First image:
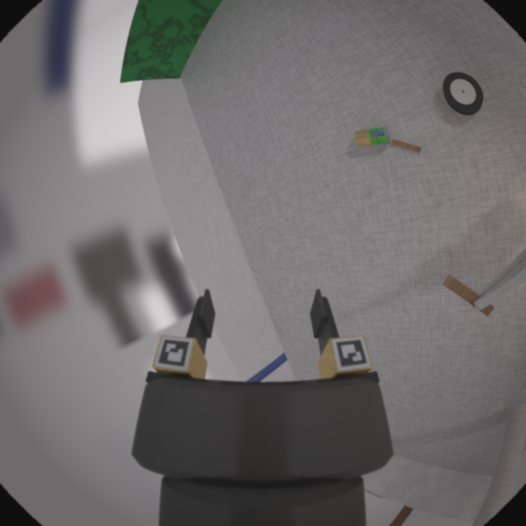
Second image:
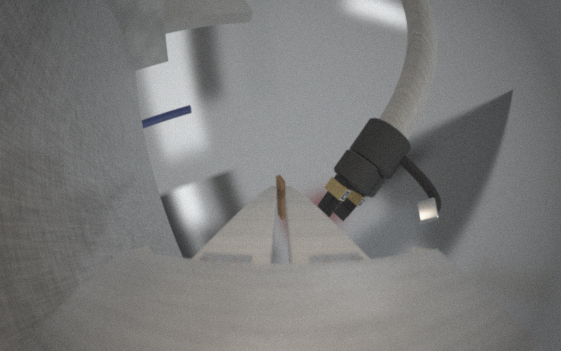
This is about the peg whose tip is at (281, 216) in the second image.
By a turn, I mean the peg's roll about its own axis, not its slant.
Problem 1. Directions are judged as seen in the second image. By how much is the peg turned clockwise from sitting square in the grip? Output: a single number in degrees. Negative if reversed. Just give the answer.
-27.5
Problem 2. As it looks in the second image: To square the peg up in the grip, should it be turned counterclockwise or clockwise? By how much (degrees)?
clockwise, 27.5°
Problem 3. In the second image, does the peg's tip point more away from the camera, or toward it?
away
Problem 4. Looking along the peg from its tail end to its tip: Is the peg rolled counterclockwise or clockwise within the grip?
counterclockwise
